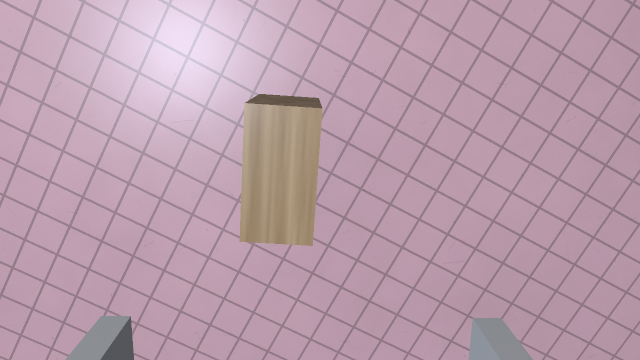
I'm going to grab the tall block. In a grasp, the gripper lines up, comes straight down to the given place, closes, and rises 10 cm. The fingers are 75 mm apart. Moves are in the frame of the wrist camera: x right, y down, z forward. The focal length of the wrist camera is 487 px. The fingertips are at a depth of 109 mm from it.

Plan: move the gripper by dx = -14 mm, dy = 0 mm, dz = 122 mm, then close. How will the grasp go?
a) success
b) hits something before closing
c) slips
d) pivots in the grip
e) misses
e

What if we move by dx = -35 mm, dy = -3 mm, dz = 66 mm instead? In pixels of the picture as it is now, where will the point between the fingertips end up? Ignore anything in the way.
(213, 281)

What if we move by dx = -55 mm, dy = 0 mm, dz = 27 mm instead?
(111, 319)

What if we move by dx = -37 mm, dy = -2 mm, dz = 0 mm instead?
(138, 346)

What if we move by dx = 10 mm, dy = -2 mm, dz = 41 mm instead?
(339, 298)

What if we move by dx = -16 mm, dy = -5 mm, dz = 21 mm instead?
(246, 306)

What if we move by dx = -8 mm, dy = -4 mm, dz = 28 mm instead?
(279, 304)
